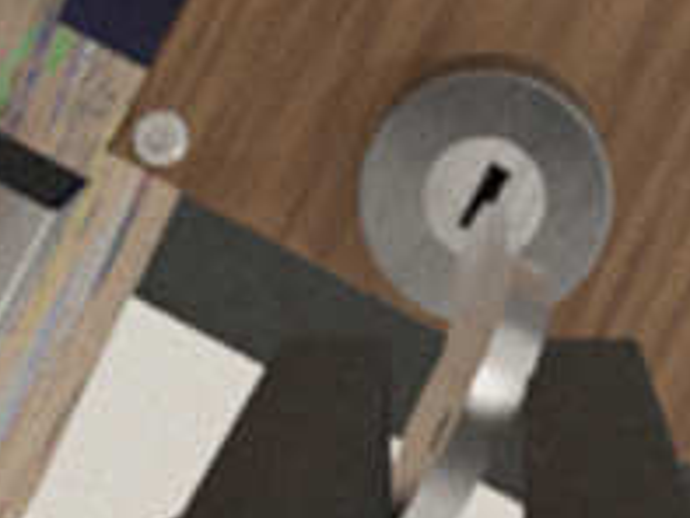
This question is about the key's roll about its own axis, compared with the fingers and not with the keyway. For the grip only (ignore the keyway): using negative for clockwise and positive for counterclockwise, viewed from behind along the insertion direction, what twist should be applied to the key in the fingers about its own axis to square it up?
28°
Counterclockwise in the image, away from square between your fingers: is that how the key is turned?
No
